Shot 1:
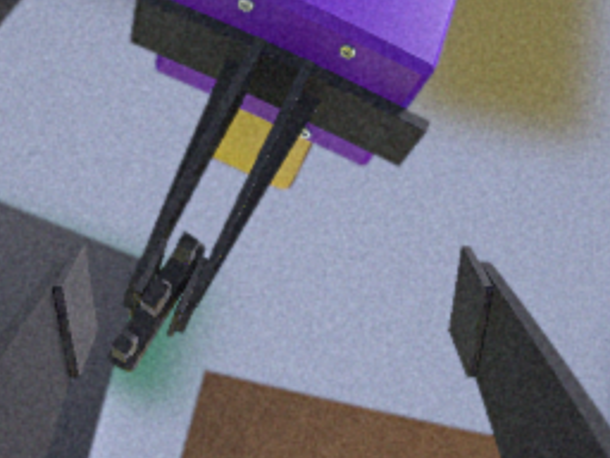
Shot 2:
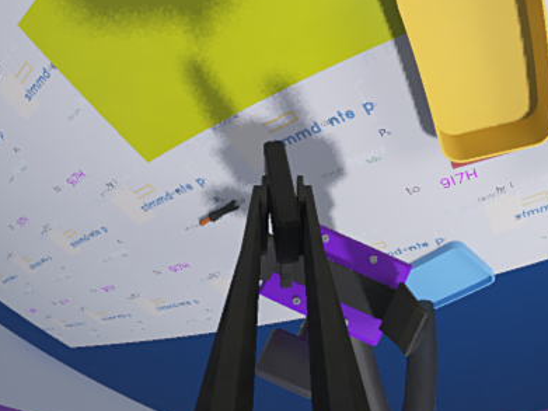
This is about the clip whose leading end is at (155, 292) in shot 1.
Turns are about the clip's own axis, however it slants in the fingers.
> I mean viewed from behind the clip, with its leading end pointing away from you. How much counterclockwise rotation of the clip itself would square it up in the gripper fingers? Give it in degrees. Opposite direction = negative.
-7.4

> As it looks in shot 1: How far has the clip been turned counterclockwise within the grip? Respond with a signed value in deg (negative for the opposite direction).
-7.4
